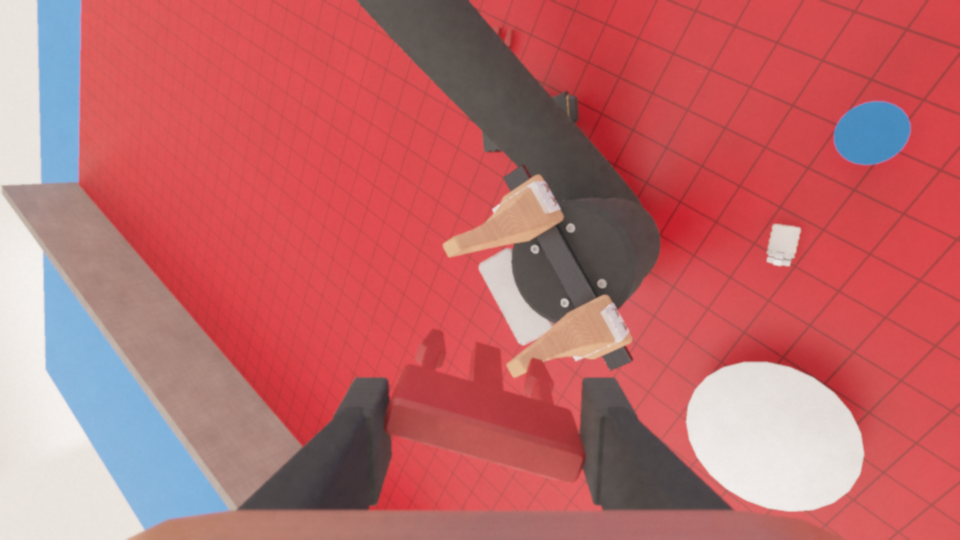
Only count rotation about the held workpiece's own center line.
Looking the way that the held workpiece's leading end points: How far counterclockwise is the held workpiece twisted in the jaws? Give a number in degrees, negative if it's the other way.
-17
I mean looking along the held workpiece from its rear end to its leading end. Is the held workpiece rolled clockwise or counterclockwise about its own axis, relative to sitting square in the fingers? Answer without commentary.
Clockwise
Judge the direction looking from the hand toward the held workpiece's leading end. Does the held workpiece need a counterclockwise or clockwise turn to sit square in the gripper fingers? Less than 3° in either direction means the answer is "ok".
Counterclockwise
